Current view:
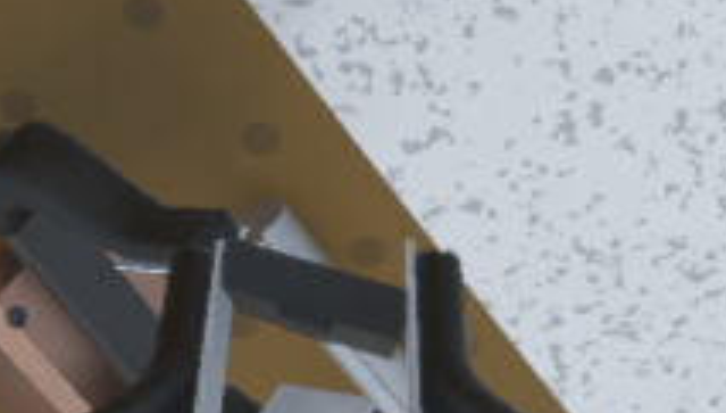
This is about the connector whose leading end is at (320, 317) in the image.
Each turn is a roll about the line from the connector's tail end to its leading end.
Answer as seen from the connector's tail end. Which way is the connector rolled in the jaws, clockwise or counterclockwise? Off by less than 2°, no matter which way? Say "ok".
Clockwise
